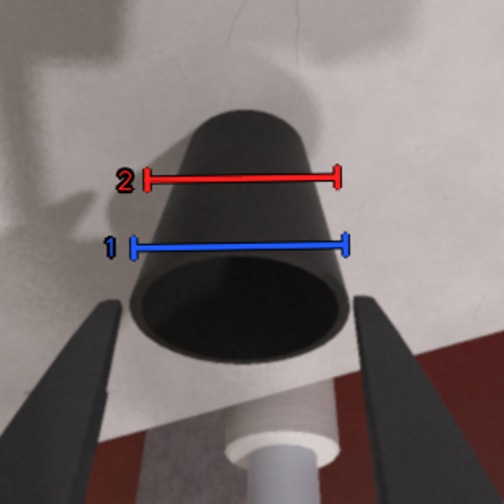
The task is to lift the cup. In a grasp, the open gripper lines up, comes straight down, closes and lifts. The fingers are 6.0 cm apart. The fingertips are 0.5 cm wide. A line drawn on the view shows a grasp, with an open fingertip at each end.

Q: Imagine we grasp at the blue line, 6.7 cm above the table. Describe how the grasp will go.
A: It slips out as the fingers close.
